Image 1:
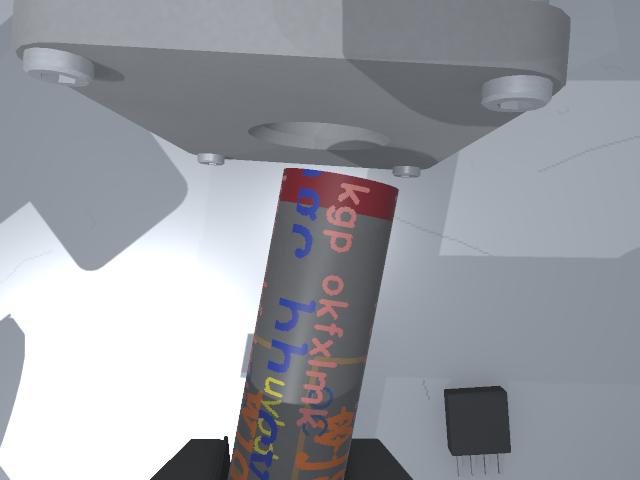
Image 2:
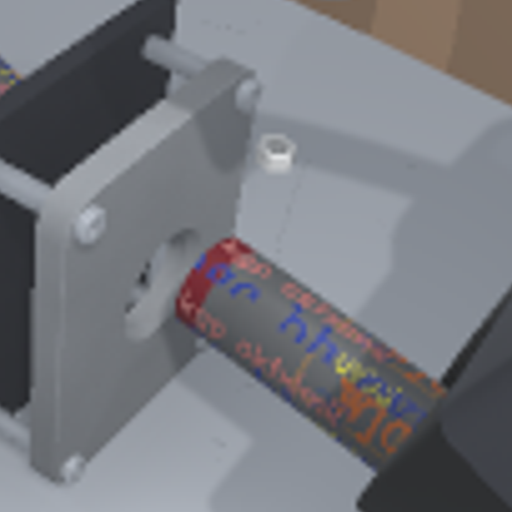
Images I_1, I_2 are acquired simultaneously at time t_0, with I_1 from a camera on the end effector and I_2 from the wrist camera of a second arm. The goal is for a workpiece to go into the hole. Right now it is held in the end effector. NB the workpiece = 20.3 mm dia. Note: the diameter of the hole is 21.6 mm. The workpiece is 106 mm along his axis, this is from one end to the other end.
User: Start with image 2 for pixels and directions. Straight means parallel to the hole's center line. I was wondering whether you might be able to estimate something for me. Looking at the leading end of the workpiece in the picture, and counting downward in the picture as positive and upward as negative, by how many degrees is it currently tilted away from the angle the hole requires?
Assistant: -5°
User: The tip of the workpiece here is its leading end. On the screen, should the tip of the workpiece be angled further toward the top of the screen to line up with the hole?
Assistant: No
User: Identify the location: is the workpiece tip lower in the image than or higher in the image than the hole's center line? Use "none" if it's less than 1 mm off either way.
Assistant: higher
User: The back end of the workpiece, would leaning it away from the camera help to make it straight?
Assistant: Yes
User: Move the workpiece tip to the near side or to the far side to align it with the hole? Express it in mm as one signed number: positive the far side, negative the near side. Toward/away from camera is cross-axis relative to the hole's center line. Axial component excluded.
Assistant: 0
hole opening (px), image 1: (318, 137)
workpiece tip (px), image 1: (340, 180)
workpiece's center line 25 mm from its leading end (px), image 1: (314, 319)
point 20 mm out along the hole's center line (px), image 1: (311, 247)
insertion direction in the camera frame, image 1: [0.07, -1.00, -0.02]
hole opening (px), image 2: (163, 285)
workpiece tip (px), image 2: (209, 280)
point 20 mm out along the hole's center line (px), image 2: (246, 334)
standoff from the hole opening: 8 mm
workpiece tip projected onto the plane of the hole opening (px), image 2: (177, 262)
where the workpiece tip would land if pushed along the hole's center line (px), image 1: (344, 136)
